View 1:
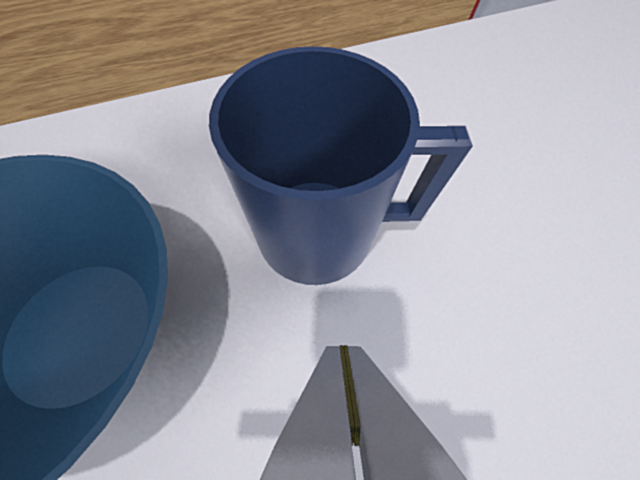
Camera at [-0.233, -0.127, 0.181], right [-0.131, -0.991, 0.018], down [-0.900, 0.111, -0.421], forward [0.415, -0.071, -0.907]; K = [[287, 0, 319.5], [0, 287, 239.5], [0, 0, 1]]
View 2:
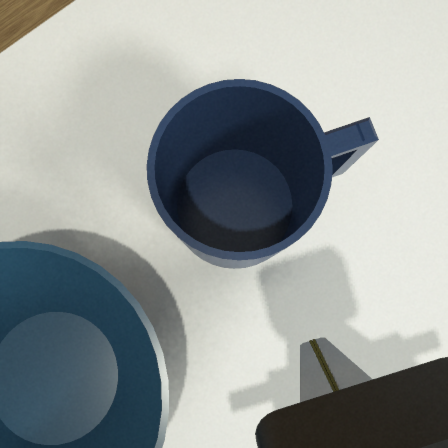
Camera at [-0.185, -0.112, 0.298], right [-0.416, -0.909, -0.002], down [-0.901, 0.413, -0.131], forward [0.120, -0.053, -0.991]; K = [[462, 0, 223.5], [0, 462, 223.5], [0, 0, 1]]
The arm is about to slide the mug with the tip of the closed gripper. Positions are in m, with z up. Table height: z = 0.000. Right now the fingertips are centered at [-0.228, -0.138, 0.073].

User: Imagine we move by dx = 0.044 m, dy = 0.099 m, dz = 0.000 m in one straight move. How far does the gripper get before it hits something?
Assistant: All the way
